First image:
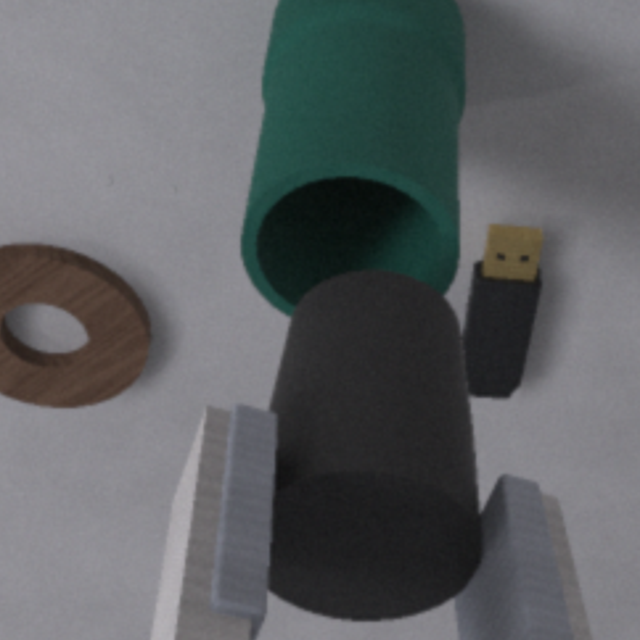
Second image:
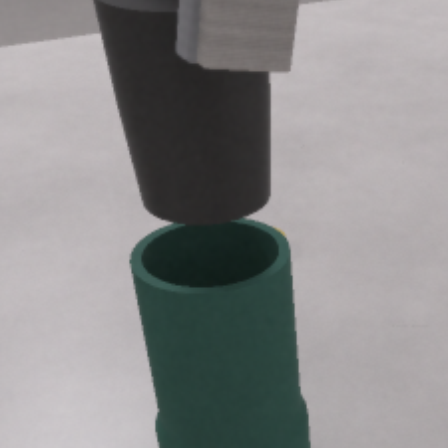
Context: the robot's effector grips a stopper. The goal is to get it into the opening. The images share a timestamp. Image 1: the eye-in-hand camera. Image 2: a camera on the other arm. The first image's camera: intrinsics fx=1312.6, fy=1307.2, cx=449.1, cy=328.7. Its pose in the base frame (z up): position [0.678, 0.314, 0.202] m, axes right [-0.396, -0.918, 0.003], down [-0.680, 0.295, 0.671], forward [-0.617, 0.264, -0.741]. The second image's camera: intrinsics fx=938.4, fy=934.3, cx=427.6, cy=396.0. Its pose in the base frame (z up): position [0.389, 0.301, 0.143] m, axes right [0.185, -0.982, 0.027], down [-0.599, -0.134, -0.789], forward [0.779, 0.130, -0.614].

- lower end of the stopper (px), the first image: (375, 335)
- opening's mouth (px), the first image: (350, 253)
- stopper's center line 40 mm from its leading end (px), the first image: (363, 542)
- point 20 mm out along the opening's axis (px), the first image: (343, 337)
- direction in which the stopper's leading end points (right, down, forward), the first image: [0.00, -0.67, 0.74]
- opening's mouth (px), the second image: (211, 252)
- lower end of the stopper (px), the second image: (207, 195)
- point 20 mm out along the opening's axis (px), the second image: (200, 168)
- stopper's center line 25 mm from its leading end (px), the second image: (192, 76)
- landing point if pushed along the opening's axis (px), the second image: (216, 264)
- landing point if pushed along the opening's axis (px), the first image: (379, 268)
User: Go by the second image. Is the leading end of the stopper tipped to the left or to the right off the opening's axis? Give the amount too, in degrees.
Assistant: 0°
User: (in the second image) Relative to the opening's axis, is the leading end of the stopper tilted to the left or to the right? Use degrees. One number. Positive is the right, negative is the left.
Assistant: 0
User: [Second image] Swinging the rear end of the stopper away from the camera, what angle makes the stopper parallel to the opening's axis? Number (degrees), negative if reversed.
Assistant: 0
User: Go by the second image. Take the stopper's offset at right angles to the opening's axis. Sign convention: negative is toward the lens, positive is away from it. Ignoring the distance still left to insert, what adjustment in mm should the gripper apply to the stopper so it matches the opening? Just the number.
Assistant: 5
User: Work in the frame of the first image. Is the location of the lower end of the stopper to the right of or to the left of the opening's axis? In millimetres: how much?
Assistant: right, 5 mm
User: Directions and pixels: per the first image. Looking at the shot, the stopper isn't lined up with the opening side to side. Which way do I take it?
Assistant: Left
